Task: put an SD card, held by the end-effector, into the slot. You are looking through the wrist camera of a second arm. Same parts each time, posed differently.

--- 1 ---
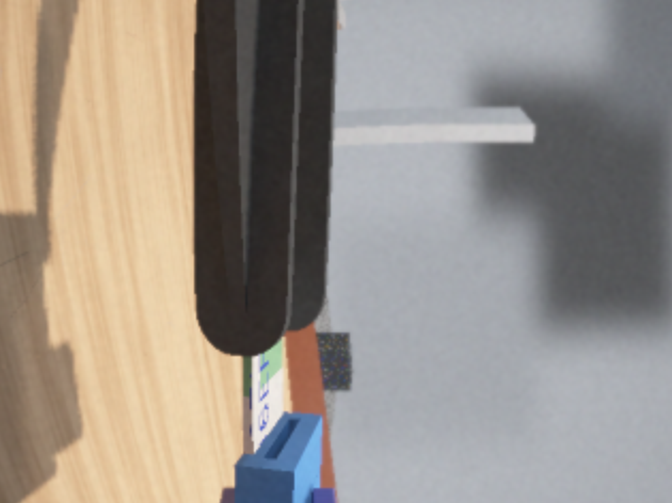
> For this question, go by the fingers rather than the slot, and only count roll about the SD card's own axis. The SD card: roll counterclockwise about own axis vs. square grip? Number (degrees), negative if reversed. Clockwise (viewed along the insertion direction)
4.7
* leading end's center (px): (264,432)

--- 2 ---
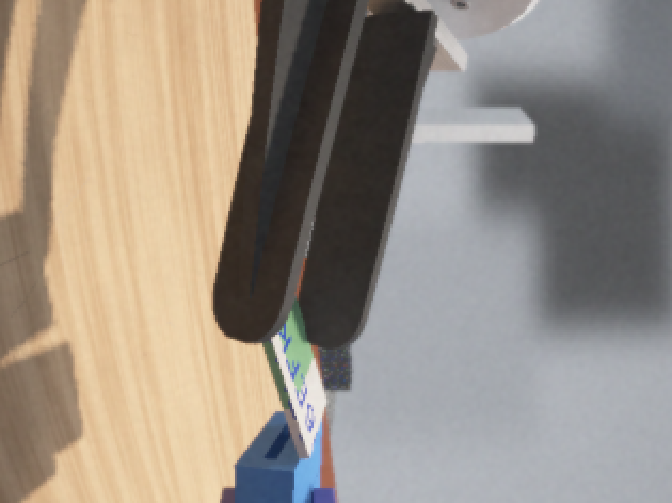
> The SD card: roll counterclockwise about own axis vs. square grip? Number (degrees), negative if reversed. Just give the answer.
22.5
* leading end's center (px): (314,428)

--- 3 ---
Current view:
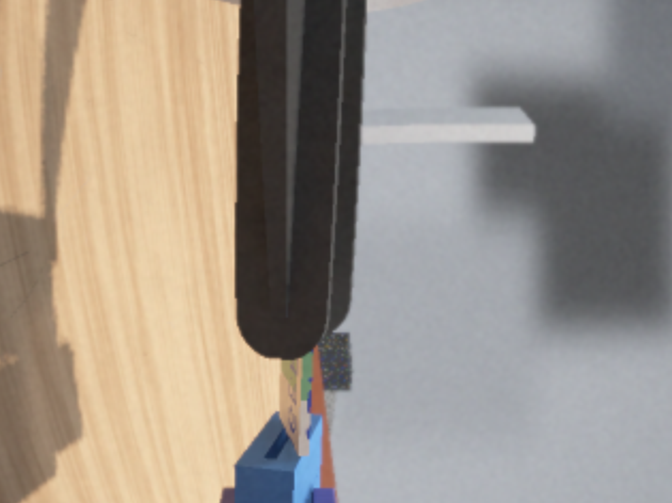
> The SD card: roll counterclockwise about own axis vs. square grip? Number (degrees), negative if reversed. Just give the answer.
26.2
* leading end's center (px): (292,434)

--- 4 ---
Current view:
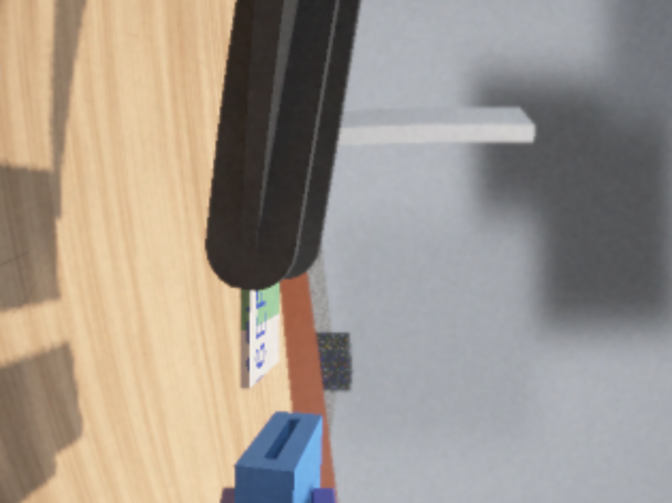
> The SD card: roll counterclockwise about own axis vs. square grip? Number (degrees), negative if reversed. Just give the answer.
0.0
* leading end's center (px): (260,374)

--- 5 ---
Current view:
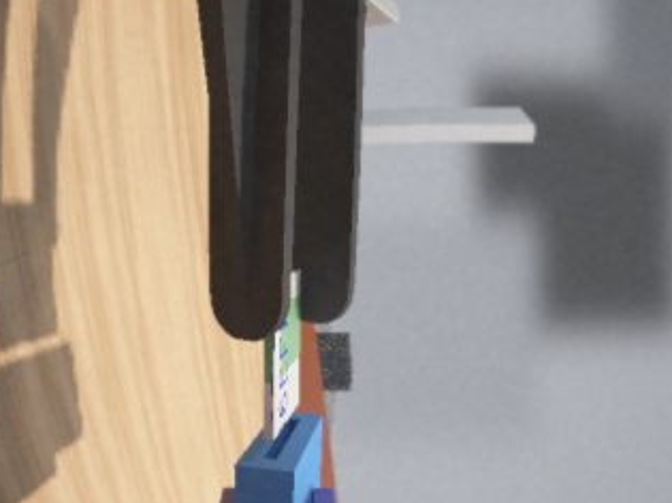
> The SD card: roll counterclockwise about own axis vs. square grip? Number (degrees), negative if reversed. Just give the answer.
21.8
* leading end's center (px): (282,420)

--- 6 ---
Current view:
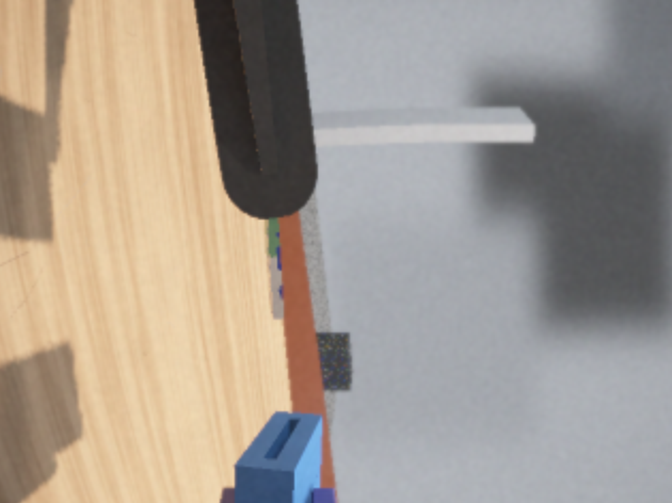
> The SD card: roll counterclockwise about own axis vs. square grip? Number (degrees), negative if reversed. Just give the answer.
0.0
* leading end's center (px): (275,311)

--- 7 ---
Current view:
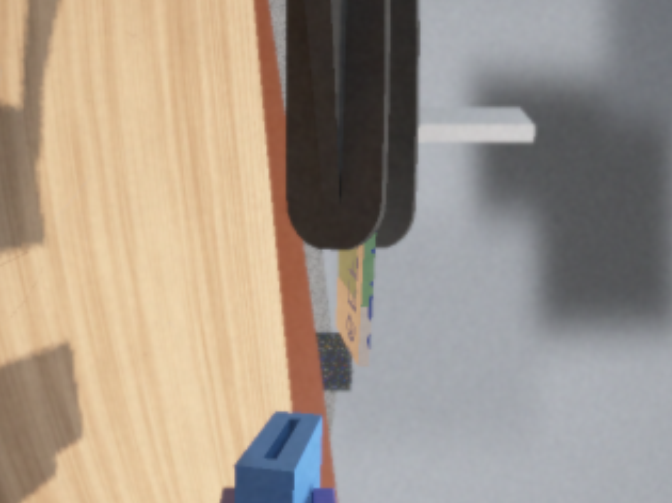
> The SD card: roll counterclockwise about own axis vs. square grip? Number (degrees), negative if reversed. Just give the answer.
31.3
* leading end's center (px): (350,344)
